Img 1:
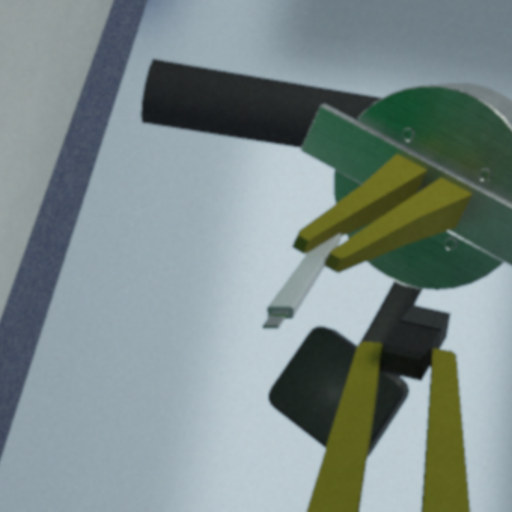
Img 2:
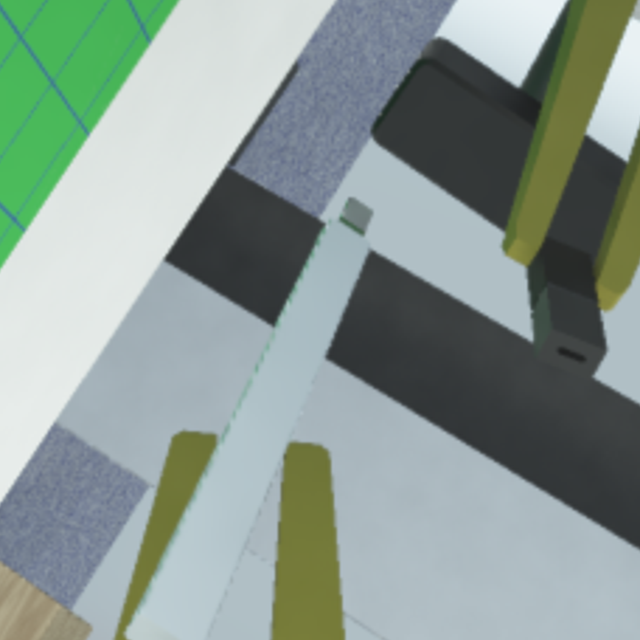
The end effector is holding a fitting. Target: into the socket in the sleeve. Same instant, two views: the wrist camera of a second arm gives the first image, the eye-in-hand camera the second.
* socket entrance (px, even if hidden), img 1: [429, 320]
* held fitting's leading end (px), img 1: [270, 327]
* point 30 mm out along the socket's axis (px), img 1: [456, 280]
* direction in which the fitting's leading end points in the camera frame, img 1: [-0.05, 0.08, -1.00]
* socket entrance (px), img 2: [571, 354]
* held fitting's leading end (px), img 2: [361, 205]
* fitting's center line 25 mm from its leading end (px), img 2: [316, 304]
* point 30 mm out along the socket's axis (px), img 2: [594, 517]
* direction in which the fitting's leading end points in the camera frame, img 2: [0.25, -0.29, 0.92]
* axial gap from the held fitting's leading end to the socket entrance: 0 mm
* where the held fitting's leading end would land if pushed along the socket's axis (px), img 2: [361, 203]
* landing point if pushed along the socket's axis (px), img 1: [269, 327]
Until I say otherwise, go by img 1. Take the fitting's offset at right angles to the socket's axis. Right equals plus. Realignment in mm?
32 mm
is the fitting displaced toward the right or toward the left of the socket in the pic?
toward the left
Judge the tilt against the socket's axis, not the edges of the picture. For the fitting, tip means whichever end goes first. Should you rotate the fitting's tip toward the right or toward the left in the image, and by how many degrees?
Toward the left, 9°
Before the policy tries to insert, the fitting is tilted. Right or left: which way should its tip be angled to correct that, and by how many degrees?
Left, 9 degrees
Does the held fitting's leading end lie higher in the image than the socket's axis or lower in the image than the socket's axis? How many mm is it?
4 mm lower
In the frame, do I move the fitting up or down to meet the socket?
up
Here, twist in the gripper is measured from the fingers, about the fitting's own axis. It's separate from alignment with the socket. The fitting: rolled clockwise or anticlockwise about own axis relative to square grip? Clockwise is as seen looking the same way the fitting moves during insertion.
clockwise
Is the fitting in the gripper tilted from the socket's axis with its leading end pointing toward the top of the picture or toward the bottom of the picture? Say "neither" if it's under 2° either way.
neither
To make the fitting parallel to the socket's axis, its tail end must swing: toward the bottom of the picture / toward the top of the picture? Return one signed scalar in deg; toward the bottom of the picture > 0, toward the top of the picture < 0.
1
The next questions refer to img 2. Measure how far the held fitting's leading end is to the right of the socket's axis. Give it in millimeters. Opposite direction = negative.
-25
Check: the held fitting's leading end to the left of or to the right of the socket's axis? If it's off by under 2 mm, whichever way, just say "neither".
left
